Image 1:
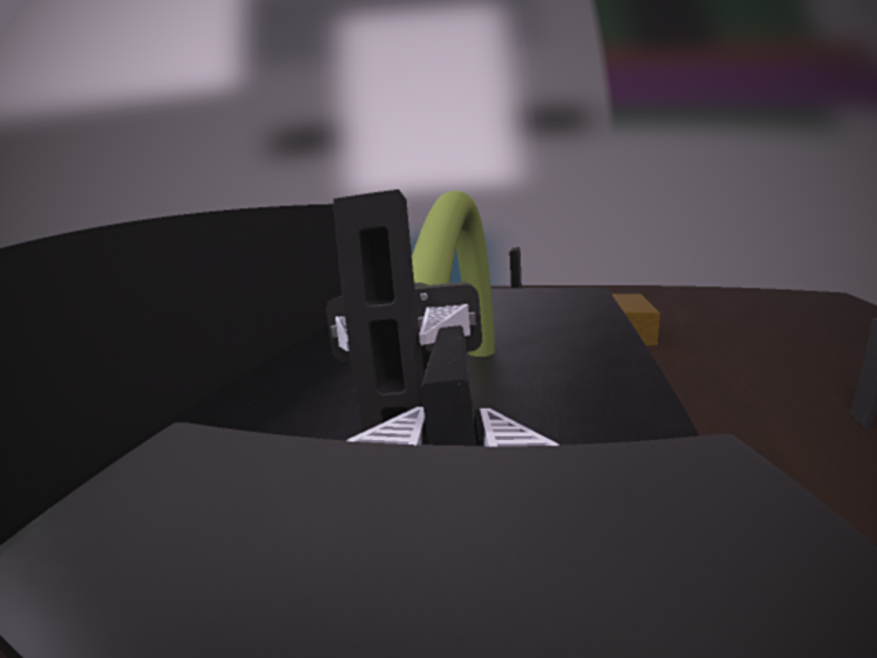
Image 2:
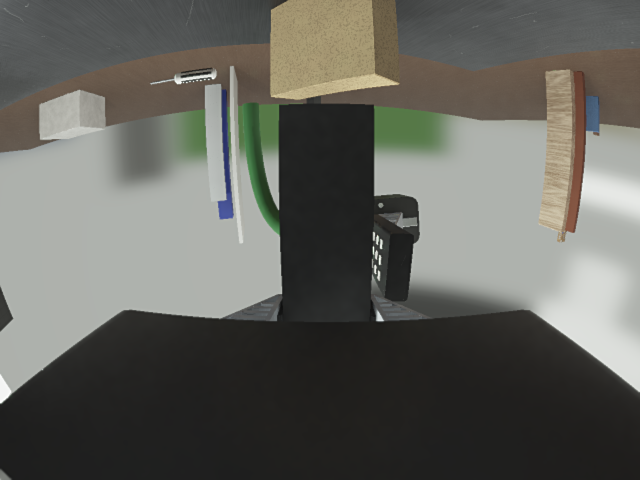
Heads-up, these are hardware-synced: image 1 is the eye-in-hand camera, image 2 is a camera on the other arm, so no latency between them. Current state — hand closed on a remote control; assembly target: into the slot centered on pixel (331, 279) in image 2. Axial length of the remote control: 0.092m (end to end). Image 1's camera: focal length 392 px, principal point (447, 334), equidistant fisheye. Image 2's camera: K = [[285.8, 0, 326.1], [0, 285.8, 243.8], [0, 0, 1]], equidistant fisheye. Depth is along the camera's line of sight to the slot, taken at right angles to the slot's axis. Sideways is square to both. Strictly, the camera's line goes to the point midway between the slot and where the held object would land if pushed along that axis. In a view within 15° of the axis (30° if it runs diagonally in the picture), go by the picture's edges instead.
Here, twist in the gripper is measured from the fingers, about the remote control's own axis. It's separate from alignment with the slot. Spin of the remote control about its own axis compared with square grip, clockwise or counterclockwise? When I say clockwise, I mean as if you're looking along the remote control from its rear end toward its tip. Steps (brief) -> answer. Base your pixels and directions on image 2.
Across its tip, its midline runs from (387, 268) to (411, 269)
Square in the fingers, that would run from (387, 270) to (411, 267)
So it's rolled about 8° counterclockwise
Answer: counterclockwise
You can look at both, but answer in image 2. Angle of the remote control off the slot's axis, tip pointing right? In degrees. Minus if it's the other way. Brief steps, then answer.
Tip at (399, 268)
50 mm back along its center line: (381, 247)
If it were straight, that would be at (381, 247)
The difference has a component of 0.0 px right
At about 1.49 px/mm, that's 0.0 / 1.49 = 0.0 mm
Its rear end leans asin(0.0 / 50) = 0° that way
Answer: 0
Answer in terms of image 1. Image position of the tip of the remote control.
(454, 361)
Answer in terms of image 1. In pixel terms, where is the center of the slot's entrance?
(386, 357)
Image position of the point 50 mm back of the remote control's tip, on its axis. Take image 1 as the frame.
(453, 394)
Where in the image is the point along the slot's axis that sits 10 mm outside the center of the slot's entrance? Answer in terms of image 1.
(383, 362)
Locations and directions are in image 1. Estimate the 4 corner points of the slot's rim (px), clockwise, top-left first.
(368, 322), (396, 319), (405, 392), (377, 394)
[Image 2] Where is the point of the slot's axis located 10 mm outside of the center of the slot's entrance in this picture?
(331, 273)
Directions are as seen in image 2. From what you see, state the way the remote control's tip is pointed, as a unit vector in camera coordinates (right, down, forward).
[0.00, 0.20, -0.98]
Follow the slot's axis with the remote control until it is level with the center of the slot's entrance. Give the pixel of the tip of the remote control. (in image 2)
(400, 270)
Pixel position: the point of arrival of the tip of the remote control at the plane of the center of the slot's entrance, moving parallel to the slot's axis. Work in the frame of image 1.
(454, 360)
